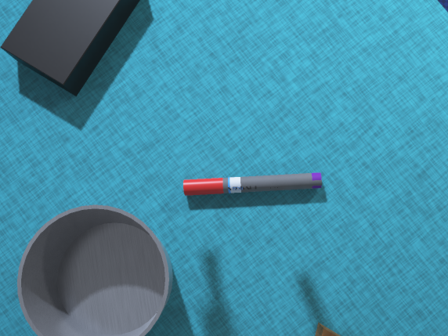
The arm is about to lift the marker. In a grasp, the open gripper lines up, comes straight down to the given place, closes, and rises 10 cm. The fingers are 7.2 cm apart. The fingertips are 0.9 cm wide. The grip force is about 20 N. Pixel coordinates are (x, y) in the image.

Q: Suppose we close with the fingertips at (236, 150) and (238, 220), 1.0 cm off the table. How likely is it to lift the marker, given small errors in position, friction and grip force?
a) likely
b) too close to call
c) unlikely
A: b
